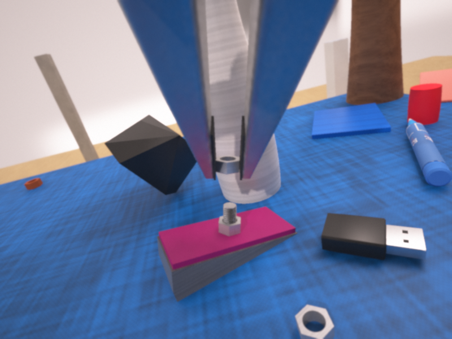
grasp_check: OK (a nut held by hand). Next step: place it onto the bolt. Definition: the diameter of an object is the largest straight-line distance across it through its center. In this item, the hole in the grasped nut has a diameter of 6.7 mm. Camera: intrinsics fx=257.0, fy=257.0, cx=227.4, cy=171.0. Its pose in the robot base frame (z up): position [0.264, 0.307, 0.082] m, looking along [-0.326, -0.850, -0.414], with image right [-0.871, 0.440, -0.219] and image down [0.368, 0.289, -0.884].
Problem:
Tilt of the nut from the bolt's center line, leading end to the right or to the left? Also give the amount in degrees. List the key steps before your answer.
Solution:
Leading end at x=227, y=170
10 mm back along its center line: x=227, y=147
If it were straight, that would be at x=227, y=147
The difference has a component of 0.0 px to the left
At about 2.46 px/mm, that's 0.0 / 2.46 = 0.0 mm
Its tail end leans asin(0.0 / 10) = 0° that way
Answer: 0°
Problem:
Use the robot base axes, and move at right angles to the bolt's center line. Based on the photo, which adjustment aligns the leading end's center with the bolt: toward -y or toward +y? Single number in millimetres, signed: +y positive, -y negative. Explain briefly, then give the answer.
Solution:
Move to the right ≈ 0.9 mm, along [-0.87, 0.44, -0.22]
Move away from the viewer ≈ 0.0 mm, along [-0.43, -0.90, -0.11]
y: 0.9 × 0.44 + 0.0 × -0.9 = 0.4 mm
Answer: 0.4
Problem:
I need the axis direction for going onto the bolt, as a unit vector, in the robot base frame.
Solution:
[0.24, 0.00, -0.97]
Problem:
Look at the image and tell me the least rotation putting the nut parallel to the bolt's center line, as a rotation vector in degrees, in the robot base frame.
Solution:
[0, 0, 0]
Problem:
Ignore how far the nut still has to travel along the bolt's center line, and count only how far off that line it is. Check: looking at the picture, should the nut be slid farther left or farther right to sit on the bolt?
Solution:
Farther right
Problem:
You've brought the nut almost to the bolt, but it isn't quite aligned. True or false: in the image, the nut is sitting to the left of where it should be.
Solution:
True
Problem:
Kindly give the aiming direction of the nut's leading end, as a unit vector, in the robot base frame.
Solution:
[0.24, 0.00, -0.97]
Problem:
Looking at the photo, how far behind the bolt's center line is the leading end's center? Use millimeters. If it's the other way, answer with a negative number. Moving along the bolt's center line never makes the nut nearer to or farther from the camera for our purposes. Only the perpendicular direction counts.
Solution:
0.0
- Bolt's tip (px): x=229, y=205
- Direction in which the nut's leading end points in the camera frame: [0.00, 0.95, 0.32]
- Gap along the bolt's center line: 16.1 mm
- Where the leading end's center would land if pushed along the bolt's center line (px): x=227, y=205
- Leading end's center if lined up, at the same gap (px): x=229, y=170
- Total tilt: 0°
